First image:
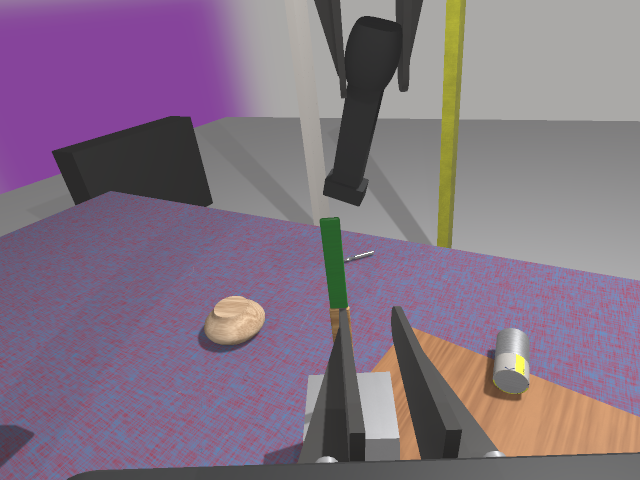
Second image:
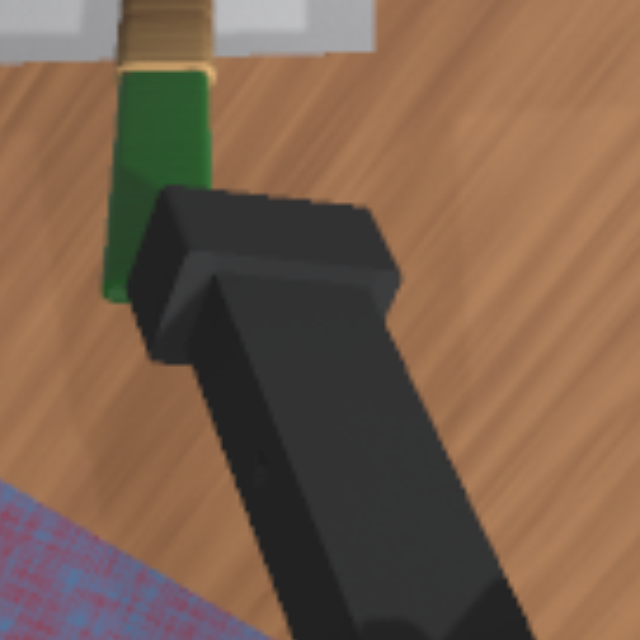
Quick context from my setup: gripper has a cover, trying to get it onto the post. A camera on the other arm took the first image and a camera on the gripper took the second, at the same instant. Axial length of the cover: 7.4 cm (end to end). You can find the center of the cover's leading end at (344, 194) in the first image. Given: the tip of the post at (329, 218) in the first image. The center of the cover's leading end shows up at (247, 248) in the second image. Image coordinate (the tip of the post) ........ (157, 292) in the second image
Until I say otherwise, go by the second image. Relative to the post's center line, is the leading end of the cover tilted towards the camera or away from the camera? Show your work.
Leading end at (247, 248)
30 mm back along its center line: (358, 510)
If it were straight, that would be at (257, 427)
The difference has a component of 97.7 px away from the camera
At about 12.76 px/mm, that's 97.7 / 12.76 = 7.7 mm
Its rear end leans asin(7.7 / 30) = 15° that way, so its leading end points towards the camera
So: Towards
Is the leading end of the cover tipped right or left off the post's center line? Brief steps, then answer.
Leading end at (247, 248)
30 mm back along its center line: (358, 510)
If it were straight, that would be at (257, 427)
The difference has a component of 104.0 px right
At about 14.45 px/mm, that's 104.0 / 14.45 = 7.2 mm
Its rear end leans asin(7.2 / 30) = 14° that way, so its leading end points left
So: Left
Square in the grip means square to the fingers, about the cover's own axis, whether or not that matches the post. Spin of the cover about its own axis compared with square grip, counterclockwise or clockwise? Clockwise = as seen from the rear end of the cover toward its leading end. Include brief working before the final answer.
Across its leading end, its midline runs from (141, 237) to (349, 258)
Square in the fingers, that would run from (136, 269) to (356, 227)
So it's rolled about 20° clockwise
So: Clockwise
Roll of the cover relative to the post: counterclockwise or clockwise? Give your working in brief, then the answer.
Across its leading end, its midline runs from (141, 237) to (349, 258)
Matched to the post, that would run from (136, 266) to (356, 230)
So it's rolled about 18° clockwise
So: Clockwise
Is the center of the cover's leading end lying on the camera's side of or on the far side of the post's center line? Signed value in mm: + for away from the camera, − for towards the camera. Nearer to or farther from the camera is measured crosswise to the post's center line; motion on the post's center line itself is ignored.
-7.6
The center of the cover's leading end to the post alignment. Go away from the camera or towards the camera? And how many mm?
7.6 mm away
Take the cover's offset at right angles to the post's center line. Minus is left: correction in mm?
-7.5 mm
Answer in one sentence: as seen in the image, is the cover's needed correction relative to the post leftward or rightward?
Its needed correction is leftward.
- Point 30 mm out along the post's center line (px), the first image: (322, 155)
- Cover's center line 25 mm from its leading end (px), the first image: (353, 148)
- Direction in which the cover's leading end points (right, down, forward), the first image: [-0.12, 0.71, 0.69]
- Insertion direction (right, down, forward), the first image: [0.11, 0.87, 0.47]
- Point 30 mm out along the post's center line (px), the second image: (151, 467)
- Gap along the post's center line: 8.1 mm
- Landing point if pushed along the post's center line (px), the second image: (245, 208)
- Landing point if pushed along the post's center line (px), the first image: (345, 210)
